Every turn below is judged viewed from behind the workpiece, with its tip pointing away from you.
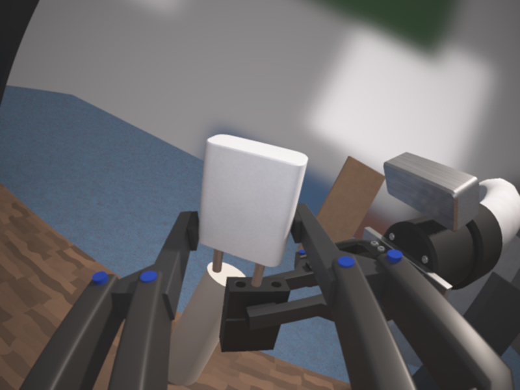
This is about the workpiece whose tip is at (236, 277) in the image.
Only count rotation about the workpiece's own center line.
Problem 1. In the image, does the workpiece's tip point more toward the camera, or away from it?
away
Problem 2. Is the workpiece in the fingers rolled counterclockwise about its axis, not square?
no
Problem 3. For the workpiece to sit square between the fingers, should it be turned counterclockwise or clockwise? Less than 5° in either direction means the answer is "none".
counterclockwise
